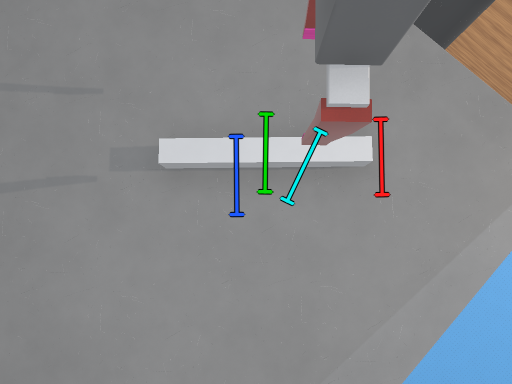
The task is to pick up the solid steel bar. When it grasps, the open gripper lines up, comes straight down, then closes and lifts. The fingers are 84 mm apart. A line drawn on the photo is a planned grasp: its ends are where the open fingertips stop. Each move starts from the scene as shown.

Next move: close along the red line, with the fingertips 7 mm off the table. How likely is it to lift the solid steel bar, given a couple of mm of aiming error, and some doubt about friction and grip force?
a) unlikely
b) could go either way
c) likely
a

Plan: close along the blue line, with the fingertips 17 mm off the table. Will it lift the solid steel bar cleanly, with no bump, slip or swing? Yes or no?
No

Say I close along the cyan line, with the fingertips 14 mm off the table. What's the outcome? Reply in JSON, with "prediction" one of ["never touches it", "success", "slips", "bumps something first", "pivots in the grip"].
{"prediction": "pivots in the grip"}
